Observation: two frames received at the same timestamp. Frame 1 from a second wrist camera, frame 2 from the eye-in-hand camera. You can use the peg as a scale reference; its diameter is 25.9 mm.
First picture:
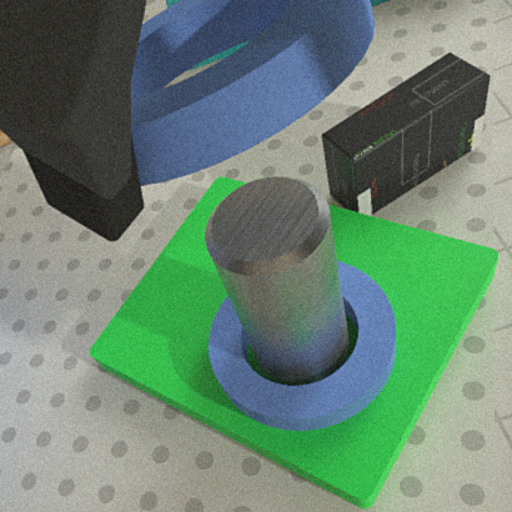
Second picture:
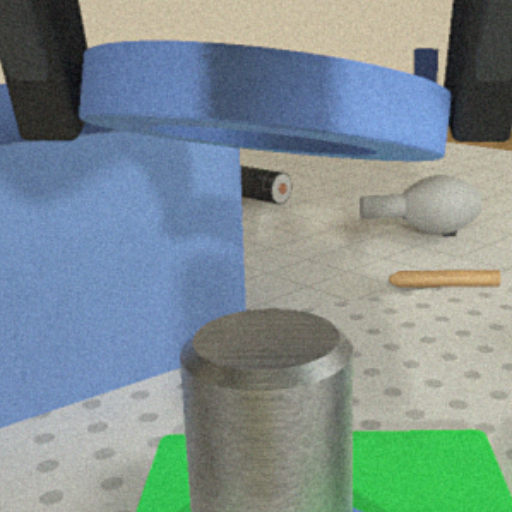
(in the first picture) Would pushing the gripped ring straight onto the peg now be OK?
No. Swing the gripped ring's top 5.6 degrees right and 14.6 degrees towards the camera, pivoting on its lower end. Shift the gripped ring 2.1 mm towards the camera. Then guide it straight on.
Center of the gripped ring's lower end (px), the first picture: (215, 89)
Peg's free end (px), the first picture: (263, 217)
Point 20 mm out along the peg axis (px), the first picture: (240, 138)
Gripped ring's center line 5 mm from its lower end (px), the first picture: (202, 59)
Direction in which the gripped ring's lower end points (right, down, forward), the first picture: [0.42, 0.63, 0.66]
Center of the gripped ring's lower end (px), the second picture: (264, 141)
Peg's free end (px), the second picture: (266, 336)
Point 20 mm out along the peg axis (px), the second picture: (262, 206)
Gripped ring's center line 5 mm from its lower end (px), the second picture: (268, 105)
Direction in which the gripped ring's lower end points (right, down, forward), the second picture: [-0.10, 0.99, 0.07]
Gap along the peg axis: 28.8 mm
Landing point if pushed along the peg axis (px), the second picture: (270, 329)
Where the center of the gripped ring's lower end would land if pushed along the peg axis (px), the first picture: (254, 212)

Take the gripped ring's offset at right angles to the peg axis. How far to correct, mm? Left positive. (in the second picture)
0.6 mm
